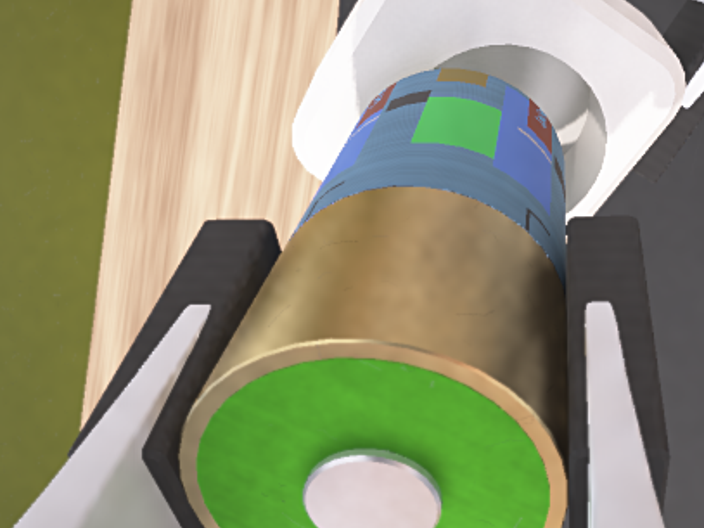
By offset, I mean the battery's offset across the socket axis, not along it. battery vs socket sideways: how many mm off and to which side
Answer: 7.3 mm, left
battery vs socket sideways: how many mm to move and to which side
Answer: 7.3 mm, right
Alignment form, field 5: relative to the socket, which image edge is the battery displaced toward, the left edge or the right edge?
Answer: Left edge
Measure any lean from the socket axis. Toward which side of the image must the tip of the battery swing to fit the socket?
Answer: Left
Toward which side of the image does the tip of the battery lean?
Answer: Right
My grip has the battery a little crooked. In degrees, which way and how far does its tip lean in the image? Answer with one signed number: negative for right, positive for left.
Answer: -6°
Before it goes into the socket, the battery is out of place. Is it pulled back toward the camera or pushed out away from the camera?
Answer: Pushed out
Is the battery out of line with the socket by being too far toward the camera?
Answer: No
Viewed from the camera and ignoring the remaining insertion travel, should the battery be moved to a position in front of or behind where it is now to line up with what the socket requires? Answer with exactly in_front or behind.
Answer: in_front
